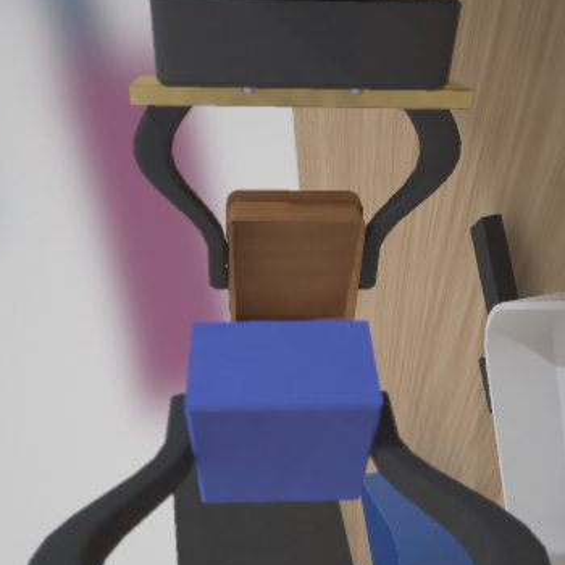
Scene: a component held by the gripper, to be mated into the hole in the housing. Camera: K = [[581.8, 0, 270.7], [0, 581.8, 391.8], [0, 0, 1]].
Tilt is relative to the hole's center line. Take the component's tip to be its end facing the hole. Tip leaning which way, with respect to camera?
Toward the camera.

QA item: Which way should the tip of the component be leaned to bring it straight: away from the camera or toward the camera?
The tip should be leaned 13° away from the camera.

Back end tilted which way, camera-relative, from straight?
Away from the camera.

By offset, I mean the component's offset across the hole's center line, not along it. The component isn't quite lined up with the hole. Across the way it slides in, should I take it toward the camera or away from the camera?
away

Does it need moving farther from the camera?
Yes.

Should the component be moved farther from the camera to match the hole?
Yes

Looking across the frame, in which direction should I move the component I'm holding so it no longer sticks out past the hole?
To the right.
